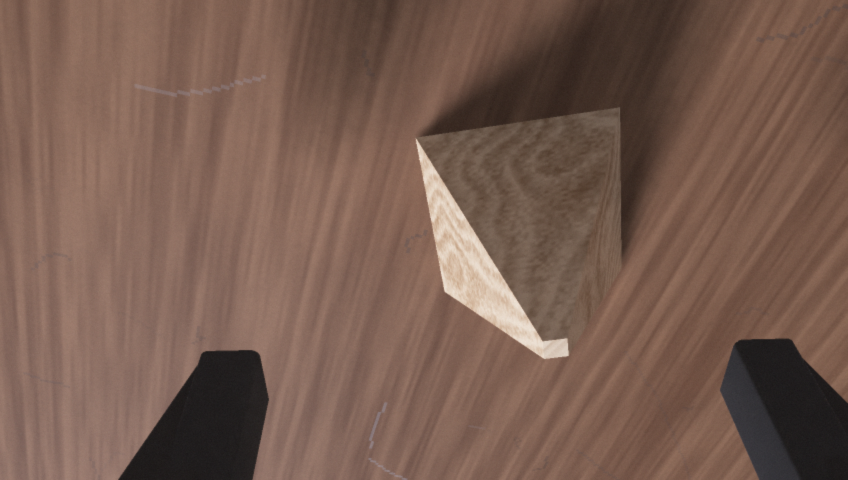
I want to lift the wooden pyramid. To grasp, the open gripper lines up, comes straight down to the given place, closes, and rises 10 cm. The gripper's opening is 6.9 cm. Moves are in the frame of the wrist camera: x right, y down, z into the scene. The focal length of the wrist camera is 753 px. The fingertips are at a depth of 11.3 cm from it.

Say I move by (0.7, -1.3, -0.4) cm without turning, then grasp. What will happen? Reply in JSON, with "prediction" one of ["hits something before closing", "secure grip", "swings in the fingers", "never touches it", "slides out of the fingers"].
{"prediction": "secure grip"}

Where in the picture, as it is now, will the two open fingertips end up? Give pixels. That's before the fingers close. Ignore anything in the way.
(305, 292) and (784, 281)

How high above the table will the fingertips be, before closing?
1.9 cm
